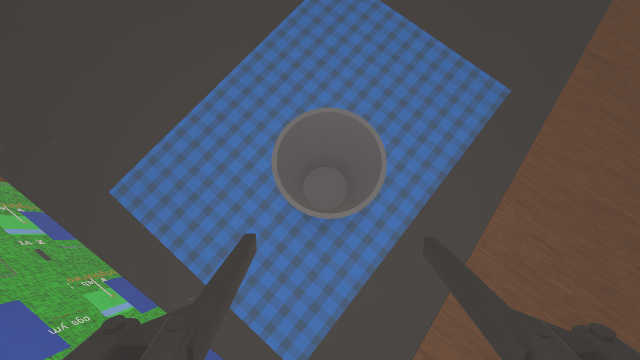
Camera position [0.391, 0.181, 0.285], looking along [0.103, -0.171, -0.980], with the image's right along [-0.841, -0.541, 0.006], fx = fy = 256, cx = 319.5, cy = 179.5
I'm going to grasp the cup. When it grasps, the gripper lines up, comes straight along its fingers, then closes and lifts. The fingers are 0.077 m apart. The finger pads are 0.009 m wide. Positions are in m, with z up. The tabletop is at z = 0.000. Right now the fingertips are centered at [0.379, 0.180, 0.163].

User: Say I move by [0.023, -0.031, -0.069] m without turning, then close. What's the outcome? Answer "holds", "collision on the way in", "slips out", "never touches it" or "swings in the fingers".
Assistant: holds
